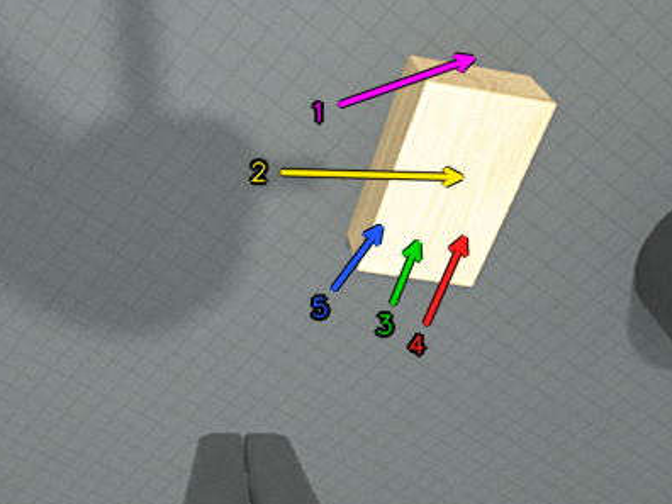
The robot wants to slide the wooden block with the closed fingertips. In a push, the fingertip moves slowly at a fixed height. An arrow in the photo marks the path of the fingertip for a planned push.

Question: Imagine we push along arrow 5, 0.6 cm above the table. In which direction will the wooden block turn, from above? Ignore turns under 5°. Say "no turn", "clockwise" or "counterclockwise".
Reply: no turn
